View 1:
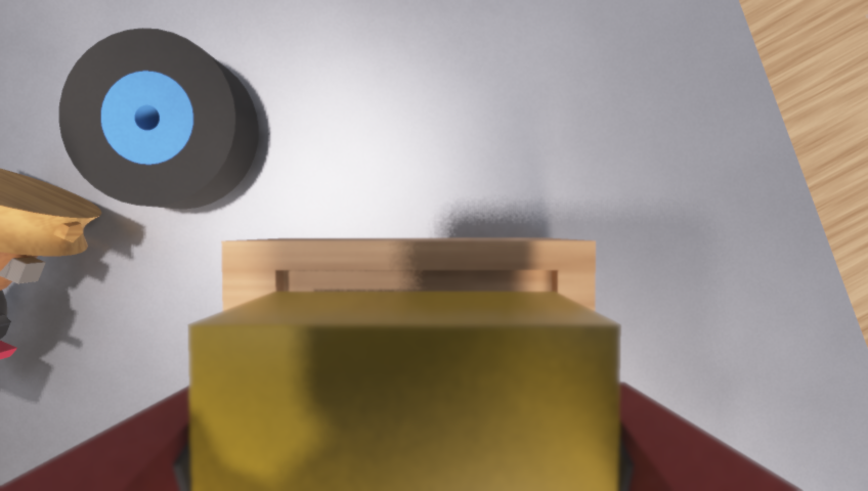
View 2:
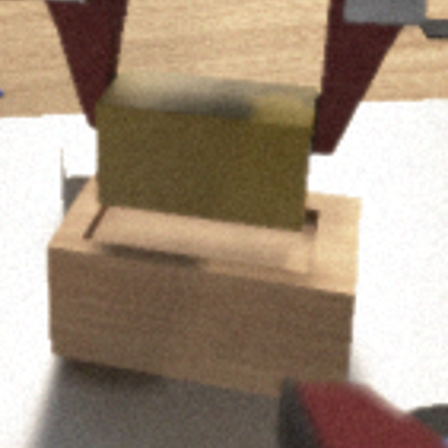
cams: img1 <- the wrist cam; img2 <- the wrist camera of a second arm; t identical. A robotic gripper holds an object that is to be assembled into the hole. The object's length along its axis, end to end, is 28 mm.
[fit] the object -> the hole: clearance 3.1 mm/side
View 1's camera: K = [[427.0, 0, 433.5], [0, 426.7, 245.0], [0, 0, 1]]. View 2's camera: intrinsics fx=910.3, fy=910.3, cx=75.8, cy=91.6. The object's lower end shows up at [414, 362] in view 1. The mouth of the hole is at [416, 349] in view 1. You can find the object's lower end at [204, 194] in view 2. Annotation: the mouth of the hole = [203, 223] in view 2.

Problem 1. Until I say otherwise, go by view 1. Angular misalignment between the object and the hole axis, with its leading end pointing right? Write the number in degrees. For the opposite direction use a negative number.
0

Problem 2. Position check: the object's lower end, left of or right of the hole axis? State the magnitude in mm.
0.0 mm

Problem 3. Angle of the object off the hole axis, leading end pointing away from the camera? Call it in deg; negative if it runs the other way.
0
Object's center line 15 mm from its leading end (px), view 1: [410, 393]
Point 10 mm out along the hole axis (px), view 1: [414, 364]
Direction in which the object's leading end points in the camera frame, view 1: [0.00, -0.04, 1.00]
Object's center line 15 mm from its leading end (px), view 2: [207, 141]
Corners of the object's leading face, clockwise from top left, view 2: [122, 161], [309, 184], [301, 233], [96, 204]
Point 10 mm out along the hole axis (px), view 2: [205, 189]
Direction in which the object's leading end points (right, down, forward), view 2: [0.01, 0.93, 0.37]
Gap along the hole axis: 8.7 mm
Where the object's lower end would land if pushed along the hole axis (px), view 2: [203, 223]
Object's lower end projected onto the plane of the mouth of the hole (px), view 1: [416, 349]
